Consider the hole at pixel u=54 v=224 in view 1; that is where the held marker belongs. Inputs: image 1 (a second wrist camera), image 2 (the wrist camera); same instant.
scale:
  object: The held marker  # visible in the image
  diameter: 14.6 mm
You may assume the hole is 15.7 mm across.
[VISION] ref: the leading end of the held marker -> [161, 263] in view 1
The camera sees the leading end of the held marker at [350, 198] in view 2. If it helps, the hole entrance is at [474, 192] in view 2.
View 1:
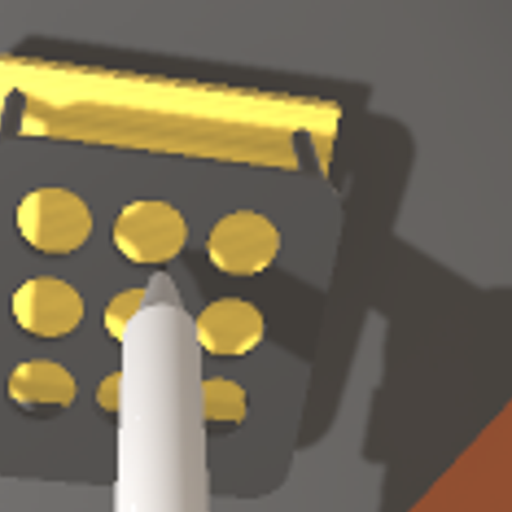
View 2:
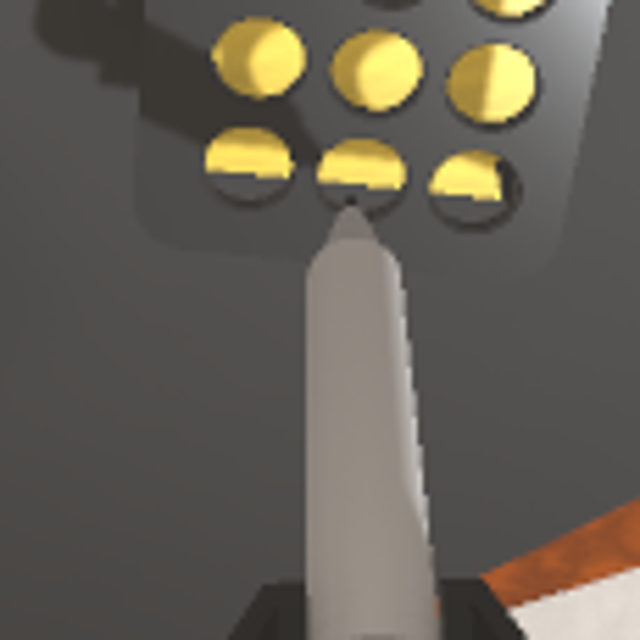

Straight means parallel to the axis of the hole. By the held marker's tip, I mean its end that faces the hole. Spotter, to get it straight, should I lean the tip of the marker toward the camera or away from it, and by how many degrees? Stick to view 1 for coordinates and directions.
Away from the camera, 2°
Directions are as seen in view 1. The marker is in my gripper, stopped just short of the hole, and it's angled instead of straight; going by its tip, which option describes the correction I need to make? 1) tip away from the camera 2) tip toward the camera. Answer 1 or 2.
1
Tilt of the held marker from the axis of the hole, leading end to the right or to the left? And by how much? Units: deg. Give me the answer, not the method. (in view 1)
Right, 1°
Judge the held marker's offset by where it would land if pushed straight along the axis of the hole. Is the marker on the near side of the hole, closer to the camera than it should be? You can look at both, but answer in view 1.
No
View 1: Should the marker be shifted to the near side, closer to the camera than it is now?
Yes
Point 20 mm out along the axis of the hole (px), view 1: [49, 264]
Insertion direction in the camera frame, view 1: [-0.08, -0.59, 0.80]
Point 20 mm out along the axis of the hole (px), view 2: [482, 242]
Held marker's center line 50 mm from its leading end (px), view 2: [356, 336]
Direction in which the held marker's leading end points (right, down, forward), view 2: [-0.09, -0.56, 0.82]
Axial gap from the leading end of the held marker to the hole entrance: 10.8 mm
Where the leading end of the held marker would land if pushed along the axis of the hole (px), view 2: [349, 172]
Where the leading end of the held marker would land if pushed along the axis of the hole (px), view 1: [160, 243]
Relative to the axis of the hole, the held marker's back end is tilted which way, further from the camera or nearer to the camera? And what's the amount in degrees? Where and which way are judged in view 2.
Nearer, 2°
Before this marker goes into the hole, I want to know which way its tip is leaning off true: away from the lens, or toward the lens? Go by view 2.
Away from the lens
